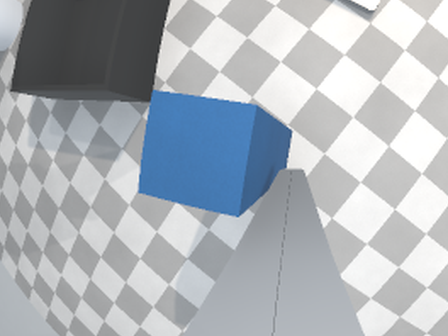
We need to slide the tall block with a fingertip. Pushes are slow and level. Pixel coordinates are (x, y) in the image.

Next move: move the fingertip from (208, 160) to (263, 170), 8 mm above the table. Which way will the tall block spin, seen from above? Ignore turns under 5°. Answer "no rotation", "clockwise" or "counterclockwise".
counterclockwise

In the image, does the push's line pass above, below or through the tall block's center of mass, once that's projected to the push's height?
Below it

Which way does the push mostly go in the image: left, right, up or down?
right
